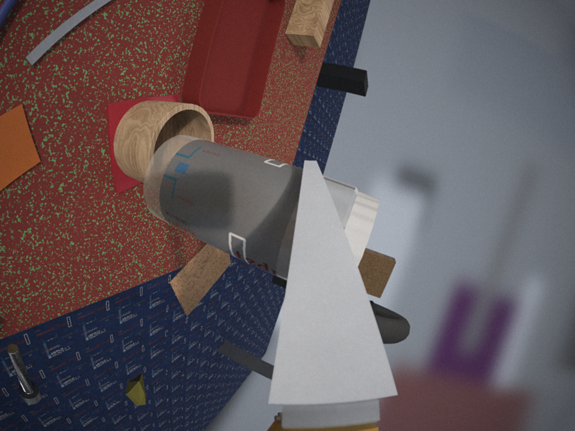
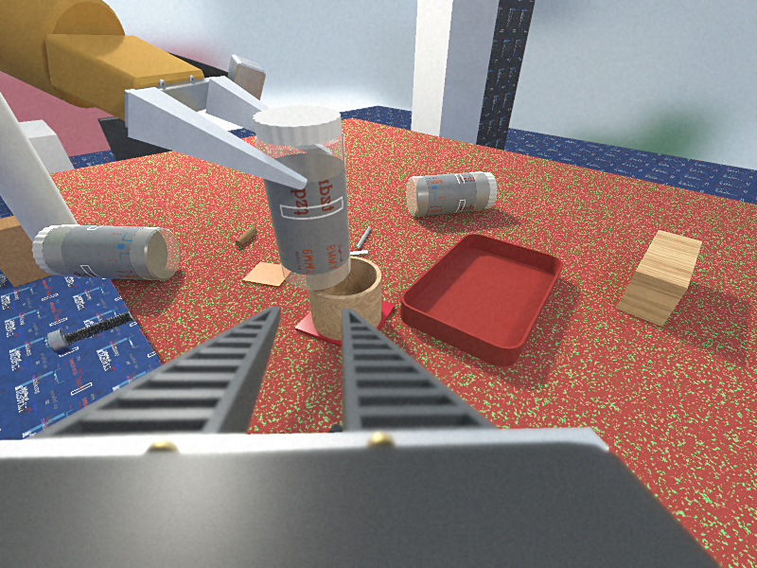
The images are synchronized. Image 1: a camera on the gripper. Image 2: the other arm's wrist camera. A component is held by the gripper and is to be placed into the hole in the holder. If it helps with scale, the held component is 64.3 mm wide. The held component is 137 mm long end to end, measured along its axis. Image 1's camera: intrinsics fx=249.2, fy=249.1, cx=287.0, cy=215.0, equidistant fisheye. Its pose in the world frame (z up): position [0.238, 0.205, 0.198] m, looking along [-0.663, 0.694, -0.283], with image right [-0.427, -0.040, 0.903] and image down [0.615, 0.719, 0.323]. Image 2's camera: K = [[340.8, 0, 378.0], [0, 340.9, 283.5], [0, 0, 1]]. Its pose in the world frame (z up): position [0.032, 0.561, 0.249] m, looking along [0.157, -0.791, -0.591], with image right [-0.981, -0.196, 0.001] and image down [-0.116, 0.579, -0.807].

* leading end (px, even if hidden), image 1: (174, 177)
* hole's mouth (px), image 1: (185, 150)
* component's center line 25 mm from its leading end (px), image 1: (199, 187)
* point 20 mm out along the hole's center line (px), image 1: (203, 154)
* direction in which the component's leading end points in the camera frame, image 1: [-0.91, -0.35, 0.24]
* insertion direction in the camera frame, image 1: [-0.90, -0.32, 0.28]
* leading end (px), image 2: (317, 269)
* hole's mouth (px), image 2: (344, 275)
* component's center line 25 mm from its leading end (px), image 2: (314, 248)
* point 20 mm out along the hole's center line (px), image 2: (342, 258)
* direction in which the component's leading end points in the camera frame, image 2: [-0.01, 0.78, 0.63]
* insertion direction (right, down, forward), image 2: [0.00, 0.81, 0.59]
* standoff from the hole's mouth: 9.0 mm
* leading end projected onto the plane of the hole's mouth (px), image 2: (318, 277)
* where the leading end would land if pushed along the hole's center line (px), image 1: (166, 174)
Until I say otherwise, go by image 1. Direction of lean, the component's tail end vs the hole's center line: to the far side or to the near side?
far side
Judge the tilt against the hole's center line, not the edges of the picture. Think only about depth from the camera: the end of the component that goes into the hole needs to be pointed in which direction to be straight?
Away from the camera
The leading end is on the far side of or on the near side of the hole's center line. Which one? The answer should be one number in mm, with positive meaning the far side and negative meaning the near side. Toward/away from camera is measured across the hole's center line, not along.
-11.7
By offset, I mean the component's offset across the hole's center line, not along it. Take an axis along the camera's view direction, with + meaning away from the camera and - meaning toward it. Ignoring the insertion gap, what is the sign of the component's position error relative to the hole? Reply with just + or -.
-
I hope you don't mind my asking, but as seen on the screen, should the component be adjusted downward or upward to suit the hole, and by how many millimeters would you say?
Upward, 22.3 mm
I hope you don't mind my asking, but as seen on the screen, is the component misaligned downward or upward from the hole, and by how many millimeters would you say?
Downward, 22.3 mm
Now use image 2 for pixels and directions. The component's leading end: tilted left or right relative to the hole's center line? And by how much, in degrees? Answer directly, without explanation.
0.0°
